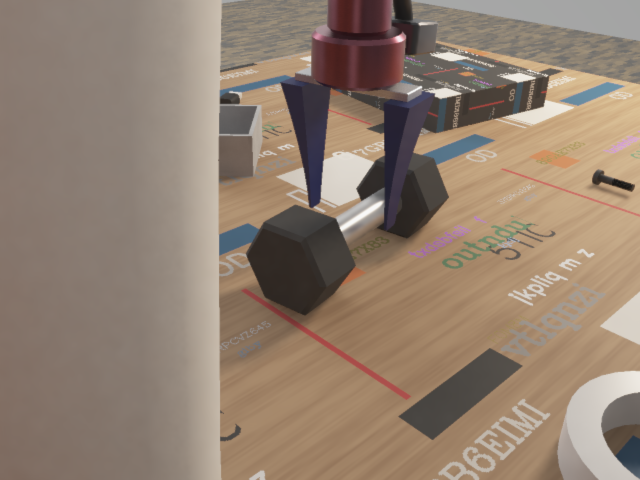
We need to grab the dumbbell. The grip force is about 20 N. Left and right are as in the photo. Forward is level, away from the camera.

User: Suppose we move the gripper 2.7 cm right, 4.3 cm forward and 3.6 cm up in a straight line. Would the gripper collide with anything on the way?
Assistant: No
